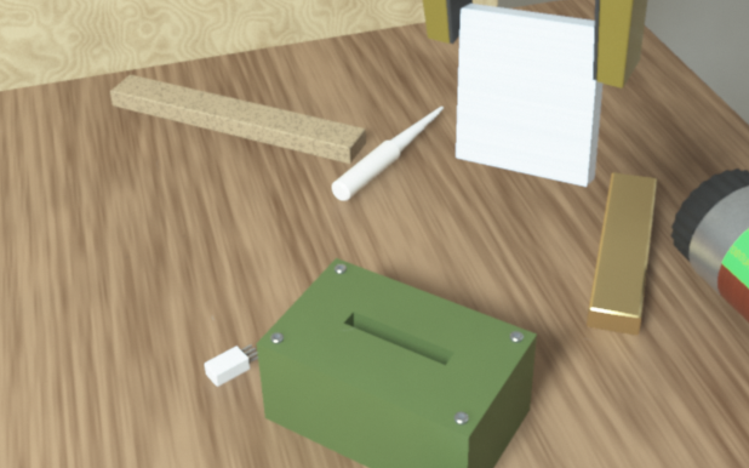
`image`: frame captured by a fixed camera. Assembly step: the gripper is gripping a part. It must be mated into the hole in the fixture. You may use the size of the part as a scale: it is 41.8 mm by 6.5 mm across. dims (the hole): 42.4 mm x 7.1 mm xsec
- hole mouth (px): [398, 337]
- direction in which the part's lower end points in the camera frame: [0.02, 0.92, 0.39]
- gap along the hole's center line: 88.8 mm
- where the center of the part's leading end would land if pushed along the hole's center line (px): [508, 375]
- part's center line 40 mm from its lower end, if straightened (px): [531, 52]
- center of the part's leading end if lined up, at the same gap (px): [395, 135]

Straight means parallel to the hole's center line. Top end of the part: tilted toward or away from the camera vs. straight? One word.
away

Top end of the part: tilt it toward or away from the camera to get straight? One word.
toward

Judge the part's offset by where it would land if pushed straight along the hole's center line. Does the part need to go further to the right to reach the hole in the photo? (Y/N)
N

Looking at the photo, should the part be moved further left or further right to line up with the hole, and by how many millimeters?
Further left, 39.4 mm

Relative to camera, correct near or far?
Far

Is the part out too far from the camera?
No
